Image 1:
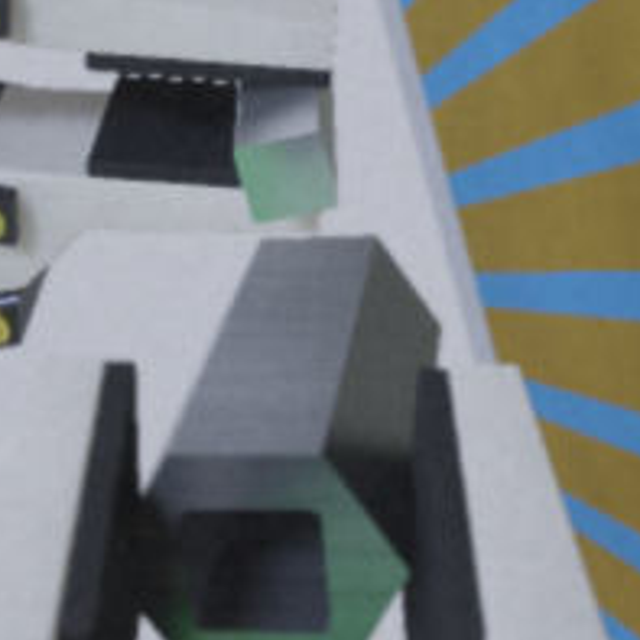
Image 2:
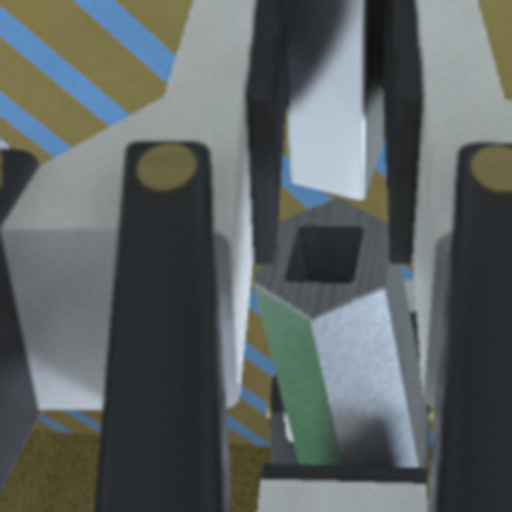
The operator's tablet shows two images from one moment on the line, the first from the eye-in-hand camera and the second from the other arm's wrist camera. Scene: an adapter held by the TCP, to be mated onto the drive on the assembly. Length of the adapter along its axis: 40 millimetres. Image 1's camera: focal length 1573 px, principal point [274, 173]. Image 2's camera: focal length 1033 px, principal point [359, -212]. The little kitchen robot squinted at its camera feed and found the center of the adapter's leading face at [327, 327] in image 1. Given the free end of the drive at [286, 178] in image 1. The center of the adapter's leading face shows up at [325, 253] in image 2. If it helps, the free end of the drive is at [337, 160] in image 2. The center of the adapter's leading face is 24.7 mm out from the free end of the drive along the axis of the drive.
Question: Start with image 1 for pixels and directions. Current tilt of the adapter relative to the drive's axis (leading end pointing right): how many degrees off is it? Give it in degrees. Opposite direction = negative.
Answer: +8.0
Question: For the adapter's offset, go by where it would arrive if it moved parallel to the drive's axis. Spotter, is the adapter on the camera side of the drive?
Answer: No
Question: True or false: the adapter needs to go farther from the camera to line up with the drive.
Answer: False
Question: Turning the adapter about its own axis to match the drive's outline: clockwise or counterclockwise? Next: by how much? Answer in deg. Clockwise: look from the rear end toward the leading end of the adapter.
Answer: Counterclockwise, 7.4°
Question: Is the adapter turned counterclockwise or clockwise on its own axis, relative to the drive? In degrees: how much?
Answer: Clockwise, 7.4°
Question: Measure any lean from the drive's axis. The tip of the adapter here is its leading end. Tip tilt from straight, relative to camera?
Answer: 9.3° away from the camera.
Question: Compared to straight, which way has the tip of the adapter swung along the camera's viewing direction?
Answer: Away from the camera
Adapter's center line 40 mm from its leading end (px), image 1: [256, 570]
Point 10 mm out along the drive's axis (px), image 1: [285, 226]
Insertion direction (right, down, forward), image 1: [0.01, -0.48, 0.88]
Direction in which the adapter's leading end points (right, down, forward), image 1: [0.15, -0.33, 0.93]
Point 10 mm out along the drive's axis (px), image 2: [337, 211]
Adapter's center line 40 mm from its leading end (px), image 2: [366, 443]
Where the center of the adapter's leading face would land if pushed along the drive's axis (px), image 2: [322, 134]
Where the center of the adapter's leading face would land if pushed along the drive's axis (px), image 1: [323, 196]
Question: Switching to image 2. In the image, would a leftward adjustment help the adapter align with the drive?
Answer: No
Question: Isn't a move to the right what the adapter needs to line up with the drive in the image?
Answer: Yes
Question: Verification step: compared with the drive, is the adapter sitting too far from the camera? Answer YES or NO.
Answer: YES
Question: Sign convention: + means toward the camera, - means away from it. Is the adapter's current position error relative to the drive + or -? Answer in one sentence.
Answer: The error is -.
